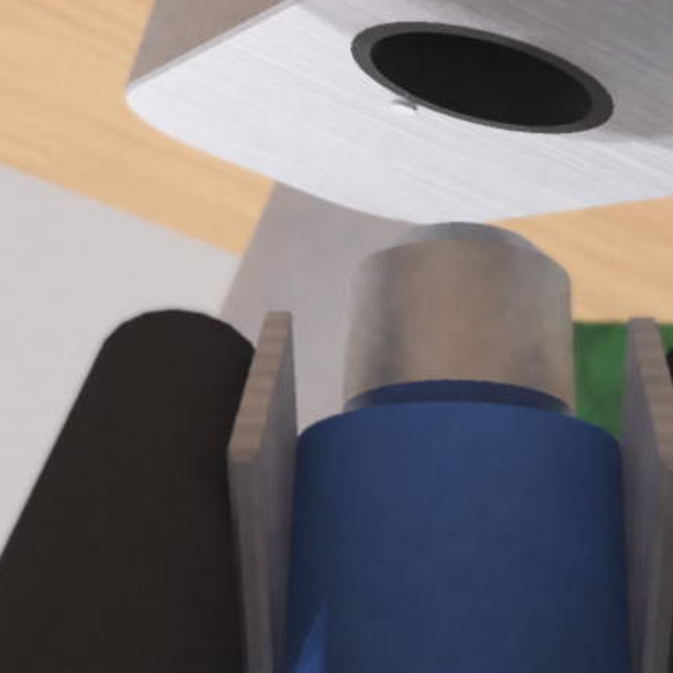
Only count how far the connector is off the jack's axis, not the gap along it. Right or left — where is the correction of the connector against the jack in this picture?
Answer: Left

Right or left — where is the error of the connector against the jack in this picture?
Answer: Right

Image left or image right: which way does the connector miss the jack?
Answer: Image right

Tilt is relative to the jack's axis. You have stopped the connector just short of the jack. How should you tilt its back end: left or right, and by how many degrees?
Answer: Left, 12.9°

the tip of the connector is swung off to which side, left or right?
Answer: left

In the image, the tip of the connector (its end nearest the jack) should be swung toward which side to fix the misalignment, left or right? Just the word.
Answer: right

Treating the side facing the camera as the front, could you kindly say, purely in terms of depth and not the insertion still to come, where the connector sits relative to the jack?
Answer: Behind it

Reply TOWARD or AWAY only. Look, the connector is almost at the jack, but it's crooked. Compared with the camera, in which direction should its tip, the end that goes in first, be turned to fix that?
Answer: TOWARD
